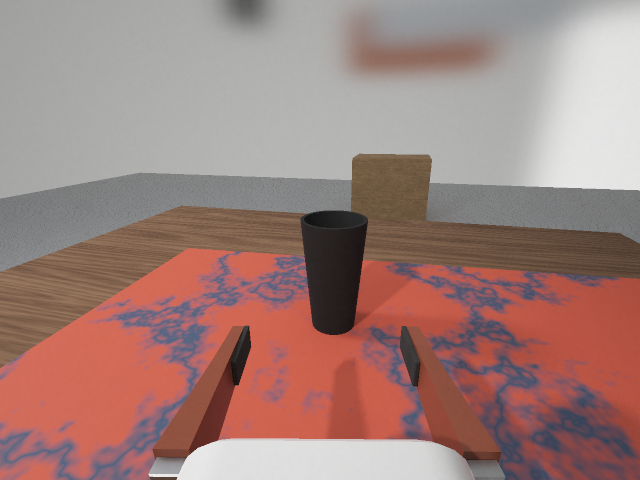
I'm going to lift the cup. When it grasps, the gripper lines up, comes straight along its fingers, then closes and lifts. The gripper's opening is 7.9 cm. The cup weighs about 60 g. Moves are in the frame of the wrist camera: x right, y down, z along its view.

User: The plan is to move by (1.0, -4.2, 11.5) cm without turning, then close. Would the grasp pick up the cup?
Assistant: No.

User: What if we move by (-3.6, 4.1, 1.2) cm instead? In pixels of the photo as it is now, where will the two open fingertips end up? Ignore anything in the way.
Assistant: (191, 402) and (330, 403)

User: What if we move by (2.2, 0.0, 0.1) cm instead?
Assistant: (291, 335) and (441, 335)

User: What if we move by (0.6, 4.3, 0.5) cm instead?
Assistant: (264, 411) and (409, 412)

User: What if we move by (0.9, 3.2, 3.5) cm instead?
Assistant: (276, 369) and (400, 369)
